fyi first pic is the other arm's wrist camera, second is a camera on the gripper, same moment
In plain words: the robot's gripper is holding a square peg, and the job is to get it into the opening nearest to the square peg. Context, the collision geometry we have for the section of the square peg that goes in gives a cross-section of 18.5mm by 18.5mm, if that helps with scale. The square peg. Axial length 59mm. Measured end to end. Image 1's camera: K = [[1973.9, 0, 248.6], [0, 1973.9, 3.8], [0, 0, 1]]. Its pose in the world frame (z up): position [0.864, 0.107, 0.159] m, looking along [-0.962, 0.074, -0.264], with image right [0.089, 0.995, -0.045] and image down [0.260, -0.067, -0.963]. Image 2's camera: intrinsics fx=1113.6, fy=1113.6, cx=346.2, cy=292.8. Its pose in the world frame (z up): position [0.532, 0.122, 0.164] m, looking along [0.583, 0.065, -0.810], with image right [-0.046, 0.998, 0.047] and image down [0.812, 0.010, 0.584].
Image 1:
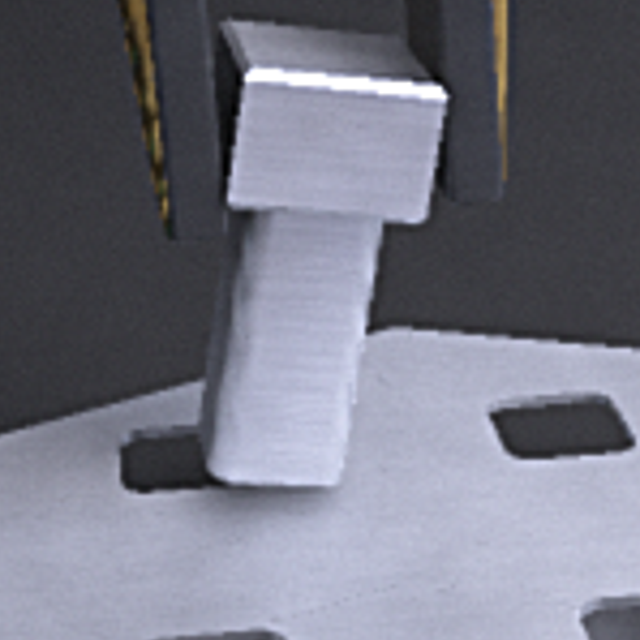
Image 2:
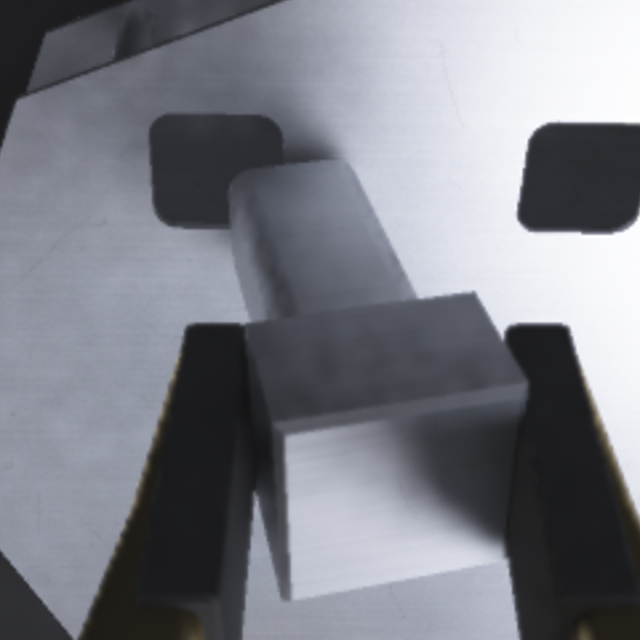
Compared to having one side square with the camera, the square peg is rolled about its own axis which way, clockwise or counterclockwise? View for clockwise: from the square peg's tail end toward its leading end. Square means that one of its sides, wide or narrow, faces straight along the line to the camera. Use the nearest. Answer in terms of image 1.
counterclockwise
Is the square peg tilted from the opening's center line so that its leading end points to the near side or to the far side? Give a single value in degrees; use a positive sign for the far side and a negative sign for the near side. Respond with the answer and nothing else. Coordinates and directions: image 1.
-2
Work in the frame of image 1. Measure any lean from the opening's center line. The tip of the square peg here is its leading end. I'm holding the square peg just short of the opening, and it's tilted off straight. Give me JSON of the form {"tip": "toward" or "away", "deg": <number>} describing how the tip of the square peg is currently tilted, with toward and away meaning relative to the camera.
{"tip": "toward", "deg": 2}
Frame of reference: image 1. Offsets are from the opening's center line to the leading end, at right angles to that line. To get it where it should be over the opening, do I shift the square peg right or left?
left
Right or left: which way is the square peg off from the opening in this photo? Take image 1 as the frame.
It's off to the right.
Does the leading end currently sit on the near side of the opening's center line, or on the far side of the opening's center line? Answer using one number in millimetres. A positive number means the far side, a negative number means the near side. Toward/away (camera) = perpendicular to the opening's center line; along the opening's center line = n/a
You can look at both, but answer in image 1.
-5
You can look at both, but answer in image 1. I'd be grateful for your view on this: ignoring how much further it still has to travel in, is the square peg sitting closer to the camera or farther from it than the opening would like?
closer
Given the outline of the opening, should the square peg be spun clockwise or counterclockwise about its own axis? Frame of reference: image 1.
clockwise
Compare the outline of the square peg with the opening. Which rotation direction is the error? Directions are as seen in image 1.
Counterclockwise
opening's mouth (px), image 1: [186, 456]
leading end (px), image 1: [266, 459]
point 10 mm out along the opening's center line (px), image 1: [182, 391]
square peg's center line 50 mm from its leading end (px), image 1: [320, 115]
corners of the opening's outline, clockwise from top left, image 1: [117, 430], [247, 420], [259, 483], [121, 495]
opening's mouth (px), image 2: [216, 173]
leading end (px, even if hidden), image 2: [292, 216]
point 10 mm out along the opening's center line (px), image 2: [213, 210]
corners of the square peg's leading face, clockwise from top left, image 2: [234, 173], [346, 161], [346, 255], [240, 269]
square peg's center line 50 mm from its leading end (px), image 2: [380, 447]
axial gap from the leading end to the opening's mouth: 2 mm
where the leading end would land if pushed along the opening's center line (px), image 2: [292, 210]
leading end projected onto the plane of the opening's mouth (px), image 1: [267, 470]
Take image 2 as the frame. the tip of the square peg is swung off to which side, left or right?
left
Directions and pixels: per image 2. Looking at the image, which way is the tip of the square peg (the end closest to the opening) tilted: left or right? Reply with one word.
left
